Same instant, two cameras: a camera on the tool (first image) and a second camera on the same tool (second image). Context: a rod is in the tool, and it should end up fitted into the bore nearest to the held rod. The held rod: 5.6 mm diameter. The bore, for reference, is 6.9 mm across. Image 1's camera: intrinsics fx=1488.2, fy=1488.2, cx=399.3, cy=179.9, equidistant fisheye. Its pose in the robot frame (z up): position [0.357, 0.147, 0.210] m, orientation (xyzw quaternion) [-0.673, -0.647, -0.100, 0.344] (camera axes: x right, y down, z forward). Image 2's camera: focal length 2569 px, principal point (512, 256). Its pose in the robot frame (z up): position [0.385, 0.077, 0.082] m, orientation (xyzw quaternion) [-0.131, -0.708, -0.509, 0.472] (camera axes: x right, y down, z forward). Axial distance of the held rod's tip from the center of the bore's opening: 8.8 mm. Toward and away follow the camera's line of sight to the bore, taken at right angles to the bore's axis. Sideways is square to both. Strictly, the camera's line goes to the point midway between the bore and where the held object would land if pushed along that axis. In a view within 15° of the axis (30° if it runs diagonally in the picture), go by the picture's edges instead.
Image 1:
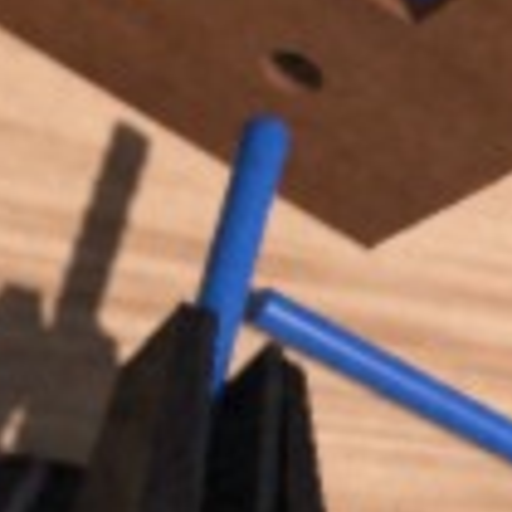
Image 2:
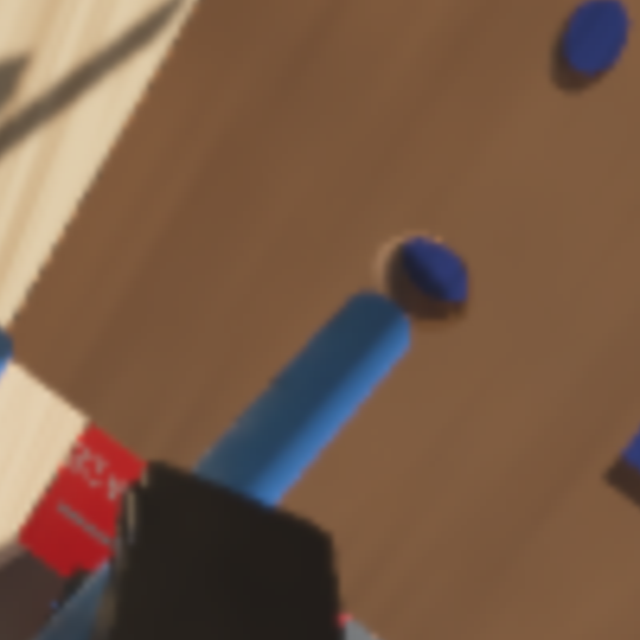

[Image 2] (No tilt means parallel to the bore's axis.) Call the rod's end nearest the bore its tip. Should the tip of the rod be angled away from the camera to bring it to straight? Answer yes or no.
yes

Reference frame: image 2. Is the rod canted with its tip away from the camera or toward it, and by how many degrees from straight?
Tip toward the camera, 4°
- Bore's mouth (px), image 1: (292, 72)
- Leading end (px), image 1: (267, 128)
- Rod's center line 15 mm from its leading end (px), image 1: (238, 236)
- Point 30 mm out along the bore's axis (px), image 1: (219, 278)
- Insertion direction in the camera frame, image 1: [0.23, -0.81, 0.54]
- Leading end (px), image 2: (376, 324)
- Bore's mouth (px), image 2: (422, 283)
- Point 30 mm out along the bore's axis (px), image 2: (256, 466)
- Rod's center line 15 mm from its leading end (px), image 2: (286, 426)
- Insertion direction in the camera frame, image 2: [0.33, -0.39, 0.86]
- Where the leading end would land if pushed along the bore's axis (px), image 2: (420, 275)
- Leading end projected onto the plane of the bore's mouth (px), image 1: (287, 72)
